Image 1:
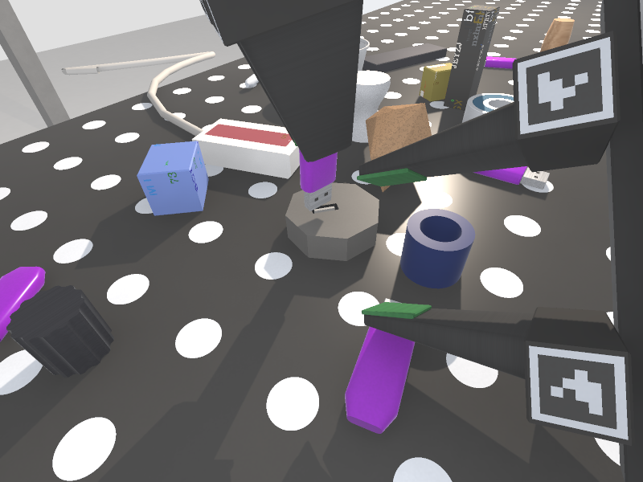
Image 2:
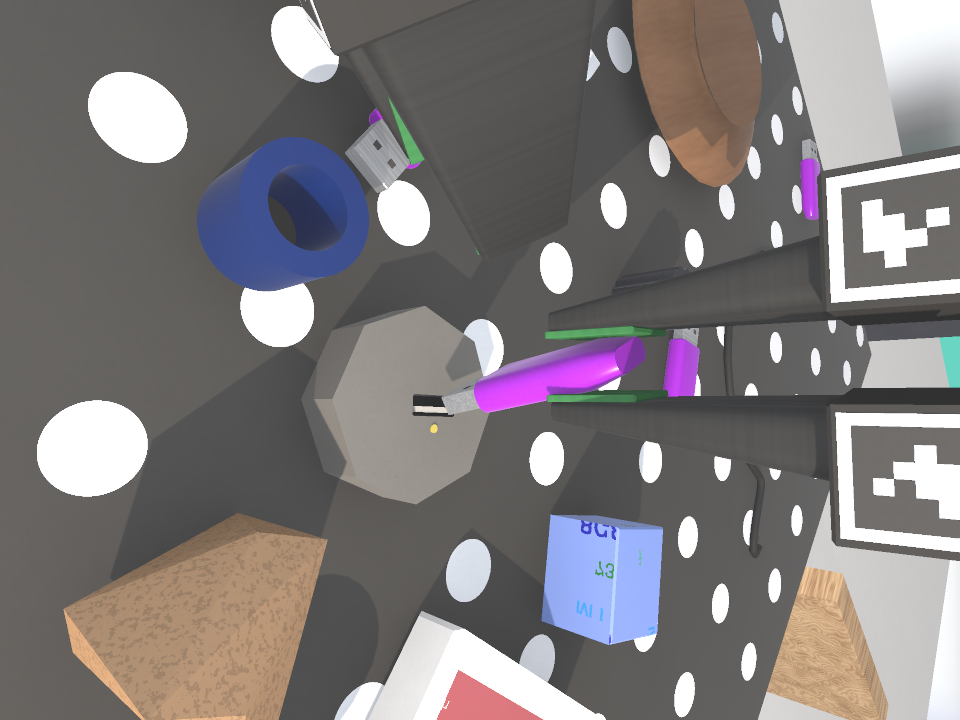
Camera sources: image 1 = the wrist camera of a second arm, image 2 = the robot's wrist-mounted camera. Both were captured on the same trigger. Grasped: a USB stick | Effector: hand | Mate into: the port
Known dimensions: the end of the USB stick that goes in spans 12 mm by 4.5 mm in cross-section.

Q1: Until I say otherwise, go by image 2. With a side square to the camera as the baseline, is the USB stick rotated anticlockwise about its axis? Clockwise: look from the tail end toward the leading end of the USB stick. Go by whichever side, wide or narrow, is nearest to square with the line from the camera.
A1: Yes

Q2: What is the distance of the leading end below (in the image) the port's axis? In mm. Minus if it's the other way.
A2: -2

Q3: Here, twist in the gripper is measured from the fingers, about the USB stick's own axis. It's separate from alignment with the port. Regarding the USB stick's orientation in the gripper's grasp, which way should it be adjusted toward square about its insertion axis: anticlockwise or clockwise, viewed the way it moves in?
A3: Clockwise

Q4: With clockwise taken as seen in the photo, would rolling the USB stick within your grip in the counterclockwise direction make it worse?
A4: Yes

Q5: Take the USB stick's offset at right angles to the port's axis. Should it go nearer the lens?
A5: Yes

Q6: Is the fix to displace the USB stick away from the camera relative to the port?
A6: No

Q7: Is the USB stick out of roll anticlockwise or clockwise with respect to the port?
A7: Anticlockwise

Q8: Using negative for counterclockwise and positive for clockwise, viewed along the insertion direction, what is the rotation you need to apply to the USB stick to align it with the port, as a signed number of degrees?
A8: +25°

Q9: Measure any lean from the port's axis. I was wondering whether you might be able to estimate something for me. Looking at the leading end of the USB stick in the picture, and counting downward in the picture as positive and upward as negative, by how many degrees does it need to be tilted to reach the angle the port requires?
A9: -9°

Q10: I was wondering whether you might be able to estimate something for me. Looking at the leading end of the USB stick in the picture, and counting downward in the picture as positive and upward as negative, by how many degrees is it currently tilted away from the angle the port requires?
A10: +9°
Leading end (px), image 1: (317, 203)
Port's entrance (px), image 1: (324, 208)
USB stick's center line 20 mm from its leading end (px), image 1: (318, 168)
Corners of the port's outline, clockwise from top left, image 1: (310, 207), (336, 203), (339, 209), (312, 213)
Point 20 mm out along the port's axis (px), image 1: (324, 170)
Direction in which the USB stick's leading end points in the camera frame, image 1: [-0.02, 0.62, 0.78]
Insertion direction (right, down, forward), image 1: [0.02, 0.74, 0.67]
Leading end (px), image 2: (461, 396)
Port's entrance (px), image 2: (434, 405)
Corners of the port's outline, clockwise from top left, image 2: (413, 393), (454, 396), (453, 417), (412, 415)
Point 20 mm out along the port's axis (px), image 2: (494, 407)
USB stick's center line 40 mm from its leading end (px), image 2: (605, 361)
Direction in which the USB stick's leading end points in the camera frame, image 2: [-0.68, 0.21, 0.70]
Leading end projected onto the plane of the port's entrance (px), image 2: (446, 396)
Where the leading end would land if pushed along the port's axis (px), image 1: (318, 212)
